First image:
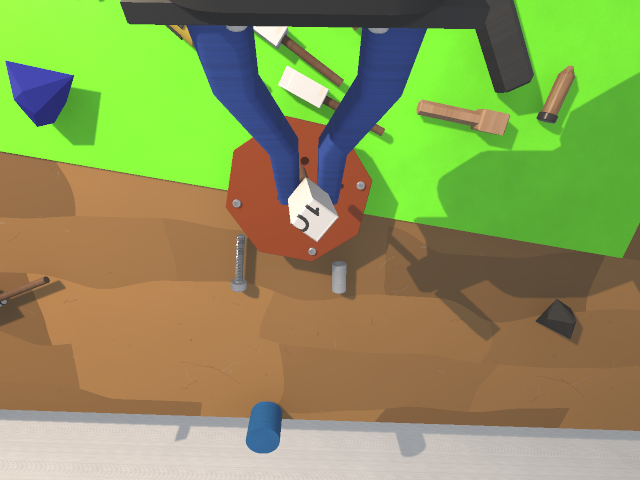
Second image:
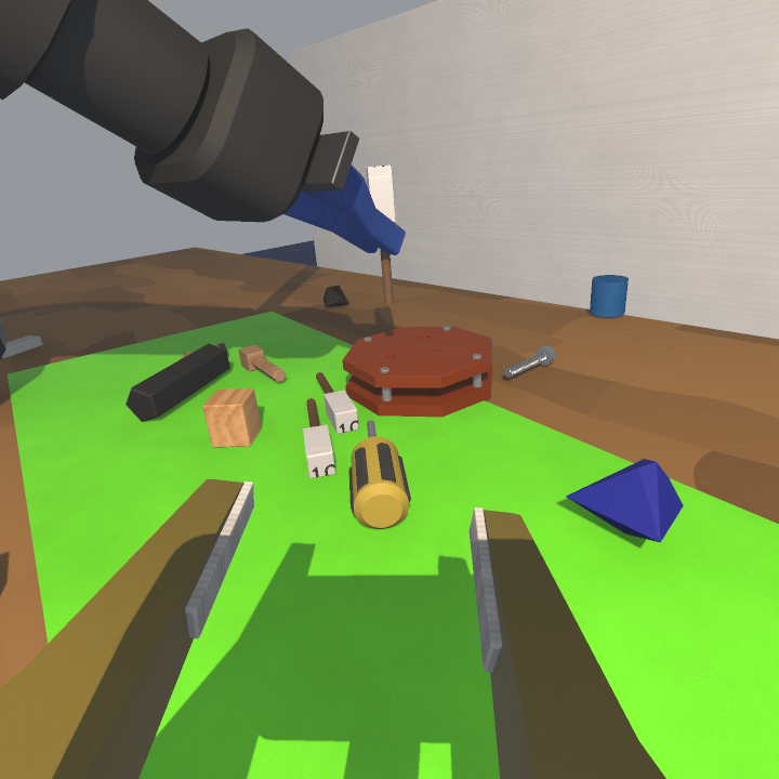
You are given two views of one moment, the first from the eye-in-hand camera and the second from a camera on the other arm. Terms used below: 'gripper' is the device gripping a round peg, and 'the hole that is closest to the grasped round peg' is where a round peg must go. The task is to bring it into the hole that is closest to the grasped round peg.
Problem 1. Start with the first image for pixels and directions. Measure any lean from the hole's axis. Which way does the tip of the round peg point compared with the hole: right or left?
Left
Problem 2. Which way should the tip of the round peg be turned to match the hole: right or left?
Right
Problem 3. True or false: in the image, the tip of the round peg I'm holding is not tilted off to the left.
False
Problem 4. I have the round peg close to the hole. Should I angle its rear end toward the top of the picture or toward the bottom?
Top
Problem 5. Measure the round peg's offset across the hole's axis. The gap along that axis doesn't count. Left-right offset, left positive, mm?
2 mm
